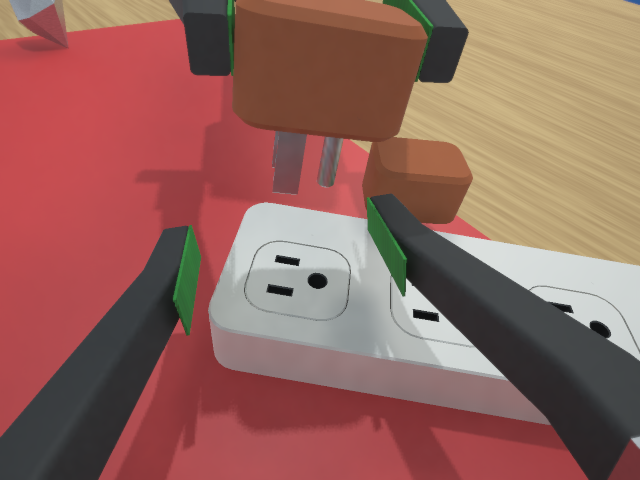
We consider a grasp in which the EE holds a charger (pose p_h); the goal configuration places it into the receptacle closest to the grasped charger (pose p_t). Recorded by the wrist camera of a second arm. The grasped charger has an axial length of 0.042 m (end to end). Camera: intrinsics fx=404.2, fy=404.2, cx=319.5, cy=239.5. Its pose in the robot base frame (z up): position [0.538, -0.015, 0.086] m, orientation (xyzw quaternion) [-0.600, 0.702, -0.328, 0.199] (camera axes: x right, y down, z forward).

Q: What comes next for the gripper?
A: Swing the charger's upper end 3° left and 7° to the near side, pivoting on its tip. Twist it 12° clockwise, as seen from its upper end. Shift the charger 2 mm right and 3 mm to the near side. Then guide it straight in.

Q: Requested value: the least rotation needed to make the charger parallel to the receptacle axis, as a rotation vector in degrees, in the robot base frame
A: [-4, -6, 0]

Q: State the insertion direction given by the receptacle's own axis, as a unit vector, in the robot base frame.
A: [0.00, 0.00, -1.00]

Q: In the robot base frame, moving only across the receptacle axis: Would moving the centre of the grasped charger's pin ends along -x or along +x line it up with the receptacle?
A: -x

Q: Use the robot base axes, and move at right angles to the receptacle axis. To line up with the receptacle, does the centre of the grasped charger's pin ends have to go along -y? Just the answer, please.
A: yes

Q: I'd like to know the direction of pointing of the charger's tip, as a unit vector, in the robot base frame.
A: [-0.11, 0.08, -0.99]
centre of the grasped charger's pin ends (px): (303, 181)
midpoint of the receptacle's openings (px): (299, 277)
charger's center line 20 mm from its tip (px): (315, 108)
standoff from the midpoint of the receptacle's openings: 36 mm
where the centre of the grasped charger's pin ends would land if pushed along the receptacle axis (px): (293, 269)
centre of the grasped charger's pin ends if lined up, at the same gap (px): (310, 190)
